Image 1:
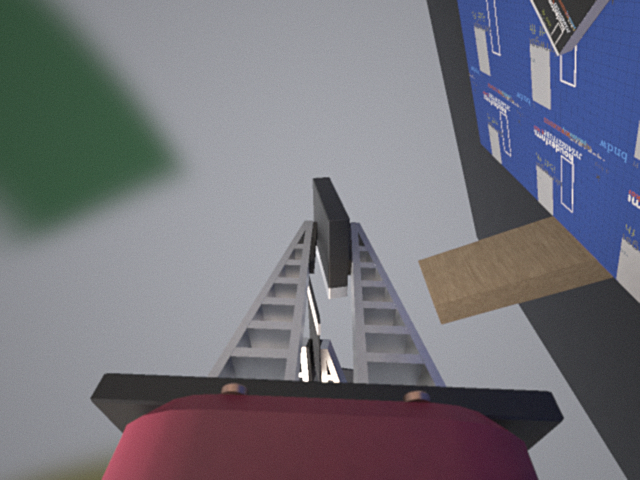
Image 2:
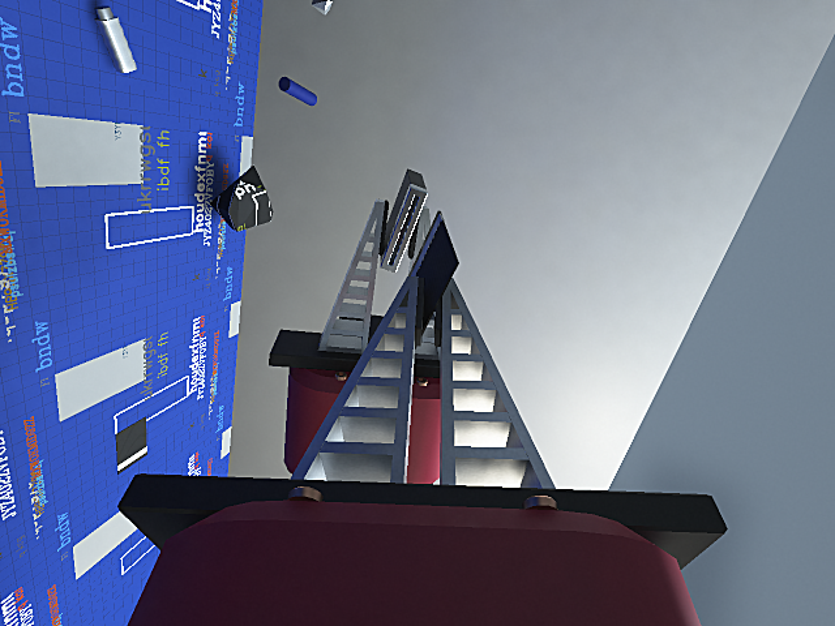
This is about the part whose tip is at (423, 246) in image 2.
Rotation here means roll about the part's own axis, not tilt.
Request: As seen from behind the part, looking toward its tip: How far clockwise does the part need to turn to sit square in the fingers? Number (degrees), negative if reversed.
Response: -22
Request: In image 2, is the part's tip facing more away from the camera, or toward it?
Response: Away
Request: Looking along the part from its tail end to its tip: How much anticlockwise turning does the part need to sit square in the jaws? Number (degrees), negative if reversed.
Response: 22
